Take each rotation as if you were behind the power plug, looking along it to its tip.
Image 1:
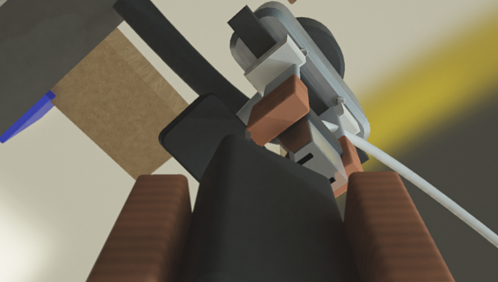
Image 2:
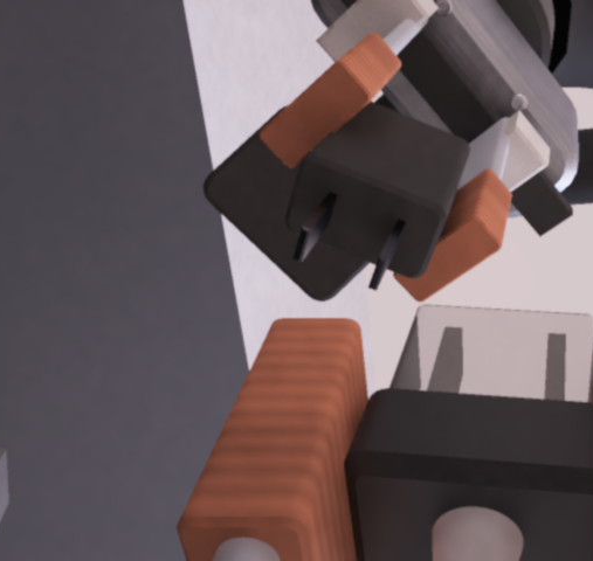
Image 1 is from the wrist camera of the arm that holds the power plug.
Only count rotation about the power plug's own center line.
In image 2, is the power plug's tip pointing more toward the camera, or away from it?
toward
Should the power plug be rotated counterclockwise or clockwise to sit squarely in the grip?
counterclockwise
